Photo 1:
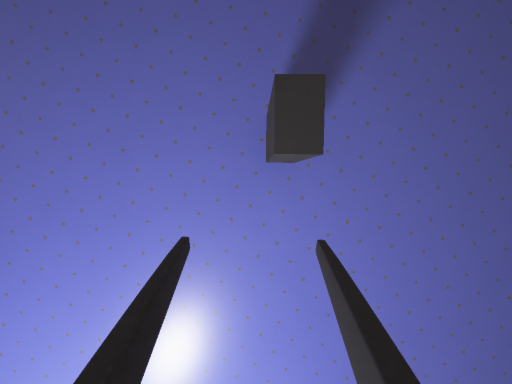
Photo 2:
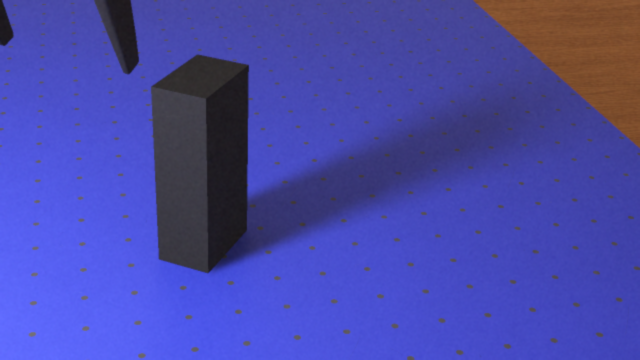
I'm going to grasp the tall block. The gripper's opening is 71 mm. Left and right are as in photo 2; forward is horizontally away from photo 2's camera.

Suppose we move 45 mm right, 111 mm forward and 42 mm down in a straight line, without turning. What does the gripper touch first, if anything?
The tall block
